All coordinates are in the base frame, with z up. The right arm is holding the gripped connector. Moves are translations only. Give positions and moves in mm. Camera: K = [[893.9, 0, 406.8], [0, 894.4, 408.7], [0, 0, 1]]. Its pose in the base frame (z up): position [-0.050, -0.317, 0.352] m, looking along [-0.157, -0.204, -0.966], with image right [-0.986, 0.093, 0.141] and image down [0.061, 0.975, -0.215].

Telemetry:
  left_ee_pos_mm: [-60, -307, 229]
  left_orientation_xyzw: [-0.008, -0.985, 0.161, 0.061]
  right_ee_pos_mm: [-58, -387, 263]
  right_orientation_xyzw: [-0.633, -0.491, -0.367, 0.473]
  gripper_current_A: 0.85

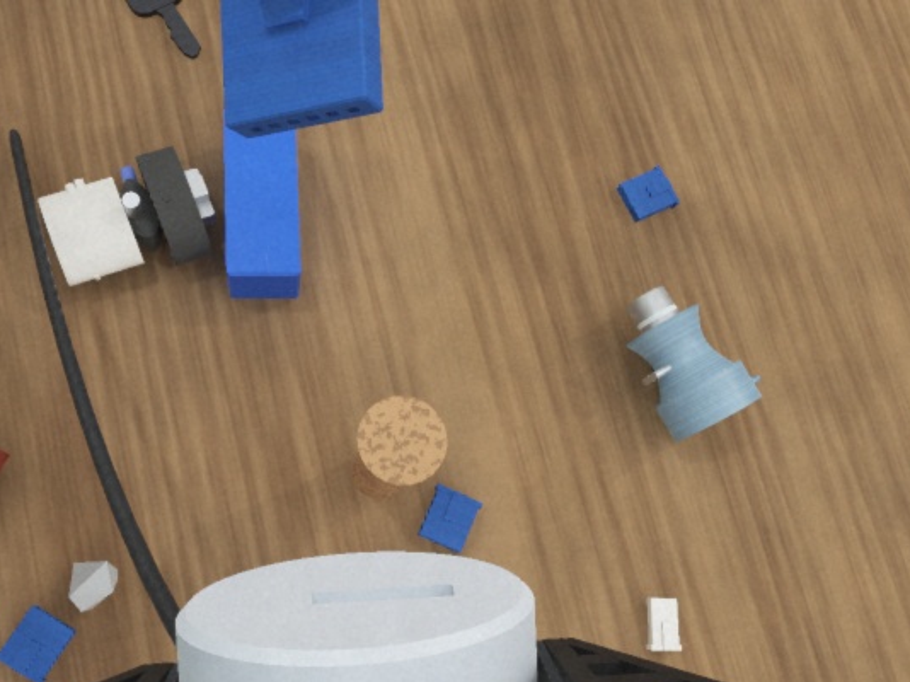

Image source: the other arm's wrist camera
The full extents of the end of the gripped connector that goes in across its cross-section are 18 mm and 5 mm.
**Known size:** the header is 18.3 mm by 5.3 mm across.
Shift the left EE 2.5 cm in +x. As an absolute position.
[-35, -307, 229]
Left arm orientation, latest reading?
[-0.008, -0.985, 0.161, 0.061]
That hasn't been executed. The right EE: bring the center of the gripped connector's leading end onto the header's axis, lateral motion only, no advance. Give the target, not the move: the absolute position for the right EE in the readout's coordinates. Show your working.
Now at [-58, -387, 263]
Move by [-7, -2, -7]
x: -58 - 7 = -65
y: -387 - 2 = -389
z: 263 - 7 = 256
=> [-65, -389, 256]
